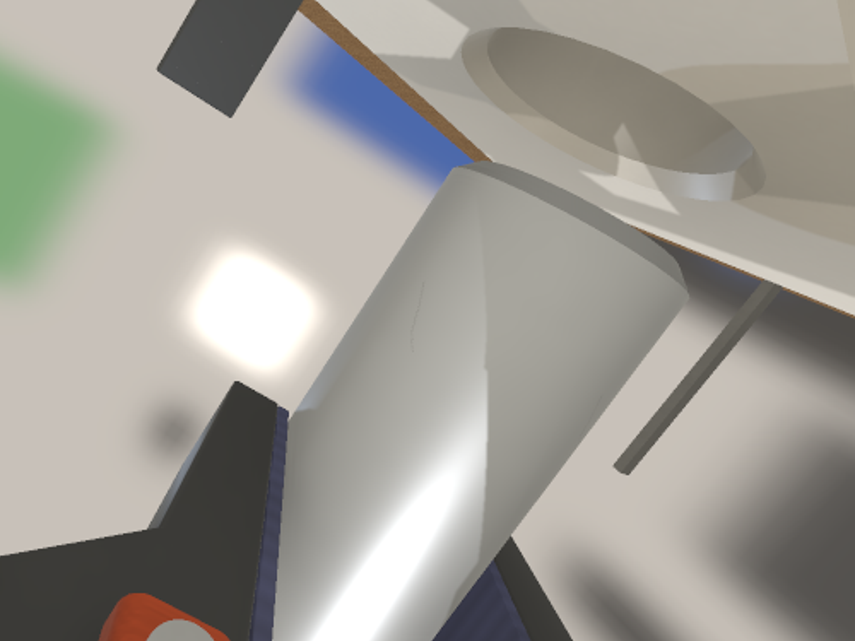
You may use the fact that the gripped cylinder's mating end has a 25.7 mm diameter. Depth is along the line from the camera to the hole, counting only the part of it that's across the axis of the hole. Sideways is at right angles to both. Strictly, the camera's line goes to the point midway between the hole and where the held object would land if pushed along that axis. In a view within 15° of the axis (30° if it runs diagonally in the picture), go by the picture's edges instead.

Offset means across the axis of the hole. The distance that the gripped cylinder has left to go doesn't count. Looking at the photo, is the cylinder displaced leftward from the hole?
No
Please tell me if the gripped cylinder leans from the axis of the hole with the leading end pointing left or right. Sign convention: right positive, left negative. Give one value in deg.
-1
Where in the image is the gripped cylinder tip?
(568, 214)
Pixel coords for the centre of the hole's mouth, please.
(589, 119)
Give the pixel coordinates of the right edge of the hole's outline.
(724, 186)
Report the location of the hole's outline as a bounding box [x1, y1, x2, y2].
[476, 41, 737, 190]
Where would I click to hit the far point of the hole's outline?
(571, 151)
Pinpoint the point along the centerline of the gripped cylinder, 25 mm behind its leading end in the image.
(438, 401)
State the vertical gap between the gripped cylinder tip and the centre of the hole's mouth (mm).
9.2
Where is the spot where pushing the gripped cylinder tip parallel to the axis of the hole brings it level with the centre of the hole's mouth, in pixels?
(622, 140)
